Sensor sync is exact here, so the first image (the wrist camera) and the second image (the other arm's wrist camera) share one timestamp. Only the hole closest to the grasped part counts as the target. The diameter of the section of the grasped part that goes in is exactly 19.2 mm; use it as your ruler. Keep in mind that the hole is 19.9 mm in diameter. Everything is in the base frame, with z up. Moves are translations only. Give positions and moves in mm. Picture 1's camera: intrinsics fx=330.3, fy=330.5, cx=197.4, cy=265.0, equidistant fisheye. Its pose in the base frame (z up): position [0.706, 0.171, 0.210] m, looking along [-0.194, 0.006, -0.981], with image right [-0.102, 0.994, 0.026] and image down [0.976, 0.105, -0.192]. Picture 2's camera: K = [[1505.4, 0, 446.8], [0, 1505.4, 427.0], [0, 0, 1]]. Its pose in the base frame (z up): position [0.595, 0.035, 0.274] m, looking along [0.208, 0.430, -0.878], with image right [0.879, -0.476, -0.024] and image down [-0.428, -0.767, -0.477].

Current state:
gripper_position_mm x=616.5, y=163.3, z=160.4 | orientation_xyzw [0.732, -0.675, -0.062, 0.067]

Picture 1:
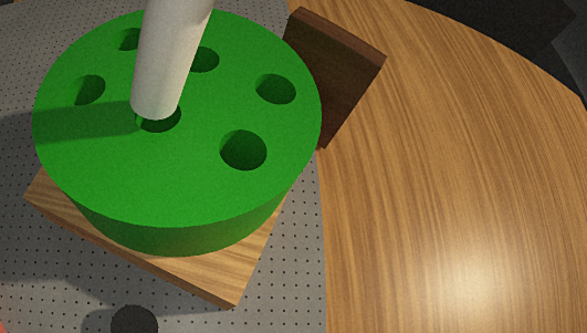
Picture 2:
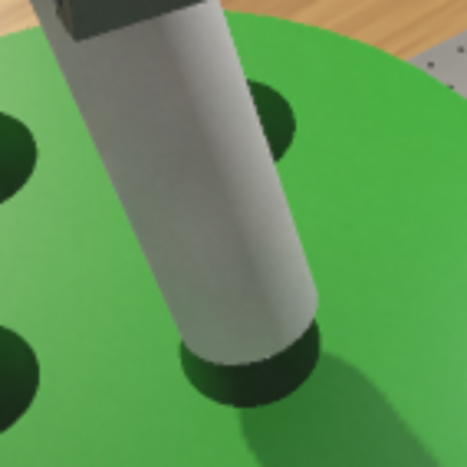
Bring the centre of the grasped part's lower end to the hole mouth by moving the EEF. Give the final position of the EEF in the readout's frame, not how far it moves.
x=615.7, y=164.4, z=151.6
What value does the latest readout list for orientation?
[0.732, -0.675, -0.062, 0.067]
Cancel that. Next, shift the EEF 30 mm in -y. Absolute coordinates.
x=616.5, y=133.3, z=160.4
